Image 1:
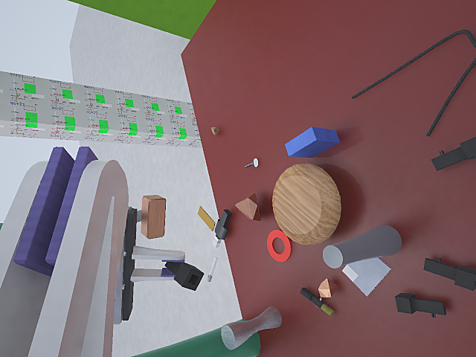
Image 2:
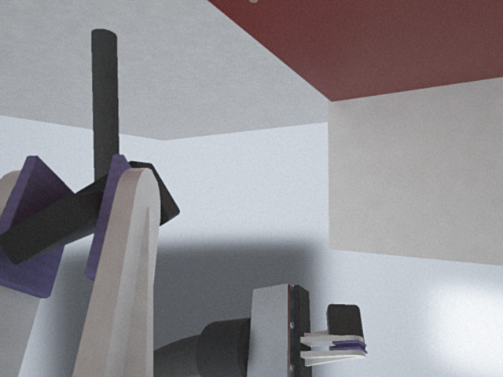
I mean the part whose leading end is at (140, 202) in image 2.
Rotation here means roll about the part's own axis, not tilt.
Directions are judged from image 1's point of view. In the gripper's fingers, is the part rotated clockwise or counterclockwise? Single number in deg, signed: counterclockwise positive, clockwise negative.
-30

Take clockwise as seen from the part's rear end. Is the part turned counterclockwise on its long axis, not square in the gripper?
yes

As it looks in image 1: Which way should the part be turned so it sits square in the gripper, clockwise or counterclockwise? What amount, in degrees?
30° counterclockwise

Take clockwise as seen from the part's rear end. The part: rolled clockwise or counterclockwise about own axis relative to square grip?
counterclockwise
